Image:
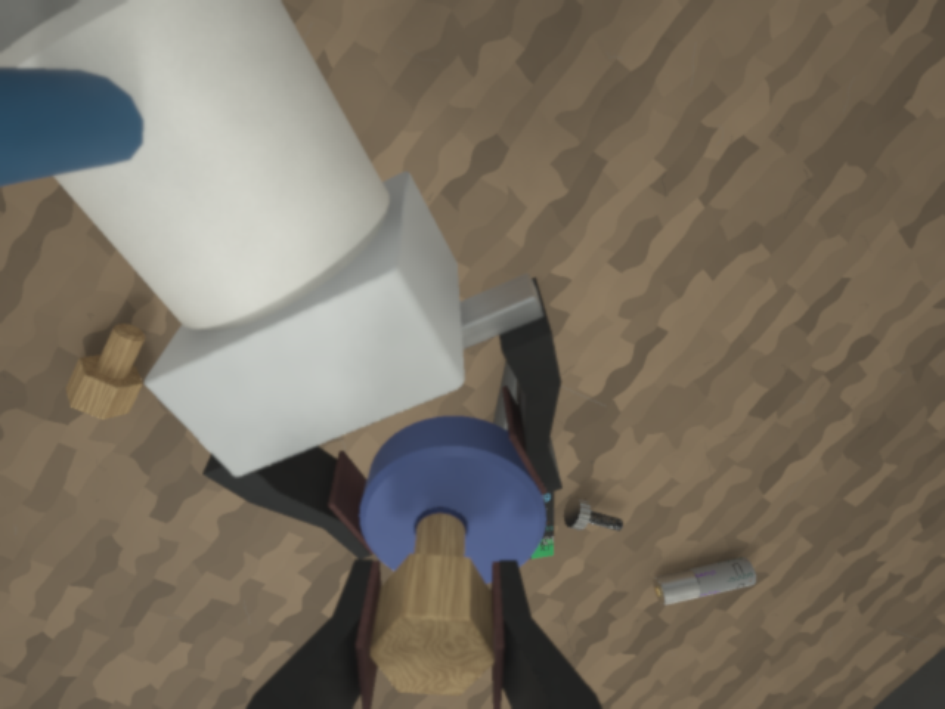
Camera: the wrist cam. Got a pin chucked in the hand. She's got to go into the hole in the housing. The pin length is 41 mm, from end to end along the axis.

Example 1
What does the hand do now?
It's lined up and straight, so slide it straight in.
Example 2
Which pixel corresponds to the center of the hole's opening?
[441, 528]
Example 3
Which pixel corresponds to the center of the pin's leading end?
[441, 528]
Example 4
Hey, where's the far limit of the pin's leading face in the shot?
[440, 542]
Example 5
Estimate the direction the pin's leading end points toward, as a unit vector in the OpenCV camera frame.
[0.00, -0.43, 0.90]
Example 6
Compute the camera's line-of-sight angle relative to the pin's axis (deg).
42 deg
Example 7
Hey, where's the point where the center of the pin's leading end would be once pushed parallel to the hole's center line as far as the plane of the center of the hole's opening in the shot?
[441, 527]
